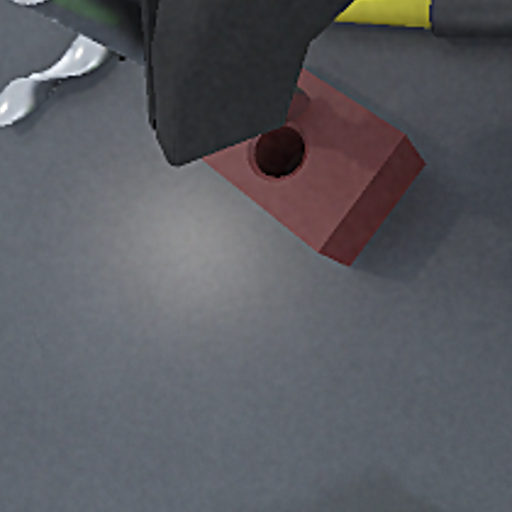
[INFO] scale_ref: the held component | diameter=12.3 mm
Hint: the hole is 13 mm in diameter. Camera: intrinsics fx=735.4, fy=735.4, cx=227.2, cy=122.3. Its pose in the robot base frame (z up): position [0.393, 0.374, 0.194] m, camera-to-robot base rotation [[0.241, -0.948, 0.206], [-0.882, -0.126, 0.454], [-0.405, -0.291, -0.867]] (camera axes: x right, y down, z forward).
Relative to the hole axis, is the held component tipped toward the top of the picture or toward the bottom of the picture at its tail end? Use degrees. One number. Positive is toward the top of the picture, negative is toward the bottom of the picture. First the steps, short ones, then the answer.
Leading end at (287, 110)
50 mm back along its center line: (198, 55)
If it were straight, that would be at (195, 25)
The difference has a component of 29.8 px toward the bottom of the picture
At about 5.09 px/mm, that's 29.8 / 5.09 = 5.9 mm
Its tail end leans asin(5.9 / 50) = 7° that way, so its leading end points toward the top of the picture
Final answer: -7
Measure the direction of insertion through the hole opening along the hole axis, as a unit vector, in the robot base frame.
[0.00, 0.00, -1.00]
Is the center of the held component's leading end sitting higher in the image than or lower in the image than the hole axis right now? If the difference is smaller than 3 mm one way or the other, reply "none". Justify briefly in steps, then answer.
Leading end at (287, 110), hole at (277, 149)
Gap along the axis ≈ 2.0 mm
Pushed straight in, it lands at (290, 113)
Its miss has a component of 34.9 px toward the top of the picture
Scale that way ≈ 3.96 px/mm
Offset = 34.9 / 3.96 = 8.8 mm
Final answer: Higher
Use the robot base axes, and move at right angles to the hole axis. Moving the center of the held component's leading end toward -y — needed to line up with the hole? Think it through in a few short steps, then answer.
Move to the right ≈ -3.6 mm, along [0.26, -0.96, 0.00]
Move toward the bottom of the picture ≈ 8.8 mm, along [-0.96, -0.26, 0.00]
y: -3.6 × -0.96 + 8.8 × -0.26 = 1.2 mm
Final answer: No
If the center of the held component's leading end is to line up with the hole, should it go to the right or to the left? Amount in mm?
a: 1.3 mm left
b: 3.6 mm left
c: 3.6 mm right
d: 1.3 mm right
b
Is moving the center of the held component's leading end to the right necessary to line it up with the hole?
No
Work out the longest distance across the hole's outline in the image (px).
54
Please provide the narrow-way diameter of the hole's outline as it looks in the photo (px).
49
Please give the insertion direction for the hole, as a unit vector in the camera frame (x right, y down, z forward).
[0.40, 0.29, 0.87]
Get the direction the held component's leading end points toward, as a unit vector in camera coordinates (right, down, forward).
[0.39, 0.18, 0.90]
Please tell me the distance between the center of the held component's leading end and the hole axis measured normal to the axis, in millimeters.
9.5
